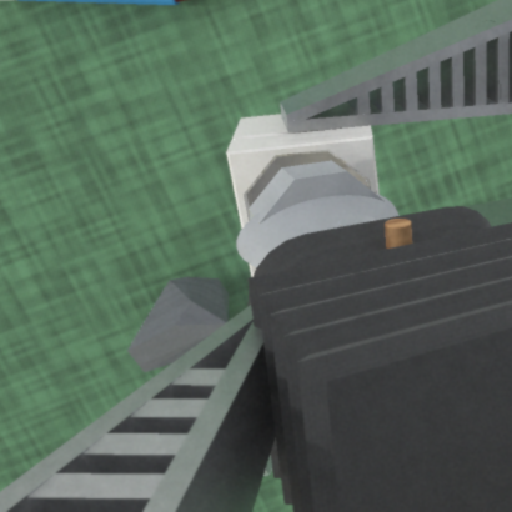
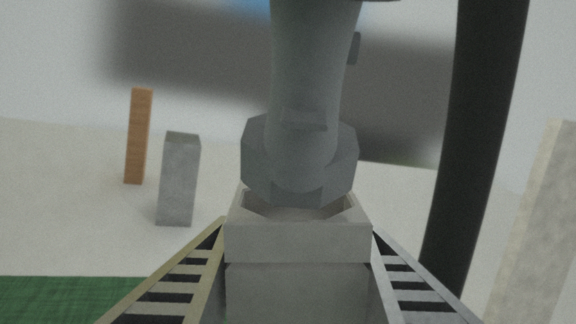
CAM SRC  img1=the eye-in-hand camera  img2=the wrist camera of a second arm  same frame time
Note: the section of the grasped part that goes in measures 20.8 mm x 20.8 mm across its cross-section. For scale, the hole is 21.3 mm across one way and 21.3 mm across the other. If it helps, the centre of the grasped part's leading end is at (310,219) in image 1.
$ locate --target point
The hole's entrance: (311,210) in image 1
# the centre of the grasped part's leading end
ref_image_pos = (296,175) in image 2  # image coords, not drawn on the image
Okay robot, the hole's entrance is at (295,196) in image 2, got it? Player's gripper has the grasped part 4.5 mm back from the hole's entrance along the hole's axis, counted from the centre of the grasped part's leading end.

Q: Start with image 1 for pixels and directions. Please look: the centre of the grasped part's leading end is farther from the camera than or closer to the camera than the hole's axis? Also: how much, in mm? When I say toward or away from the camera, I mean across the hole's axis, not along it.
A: 0 mm

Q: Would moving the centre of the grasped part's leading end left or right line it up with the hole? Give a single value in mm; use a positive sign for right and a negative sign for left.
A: 0

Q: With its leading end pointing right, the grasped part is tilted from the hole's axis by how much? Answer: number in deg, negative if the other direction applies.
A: -17

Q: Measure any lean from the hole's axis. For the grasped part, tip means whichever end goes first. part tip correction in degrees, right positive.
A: 17

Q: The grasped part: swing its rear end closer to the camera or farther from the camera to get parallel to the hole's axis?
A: Farther

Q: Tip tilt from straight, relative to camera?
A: 7° away from the camera.
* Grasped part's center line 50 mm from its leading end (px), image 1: (433,342)
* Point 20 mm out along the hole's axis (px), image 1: (308,259)
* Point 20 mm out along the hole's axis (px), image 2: (297,96)
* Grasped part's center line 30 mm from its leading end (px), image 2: (313,14)
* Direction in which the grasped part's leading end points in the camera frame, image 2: [-0.07, 0.84, 0.54]
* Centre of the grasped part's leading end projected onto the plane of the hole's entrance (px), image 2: (295,197)
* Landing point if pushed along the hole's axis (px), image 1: (311,209)

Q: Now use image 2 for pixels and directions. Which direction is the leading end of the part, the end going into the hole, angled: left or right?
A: left

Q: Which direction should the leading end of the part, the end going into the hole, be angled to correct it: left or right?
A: right

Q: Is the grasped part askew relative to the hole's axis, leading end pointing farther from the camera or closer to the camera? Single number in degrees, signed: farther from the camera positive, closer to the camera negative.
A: 18

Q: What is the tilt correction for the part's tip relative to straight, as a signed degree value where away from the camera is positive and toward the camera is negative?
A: -18°
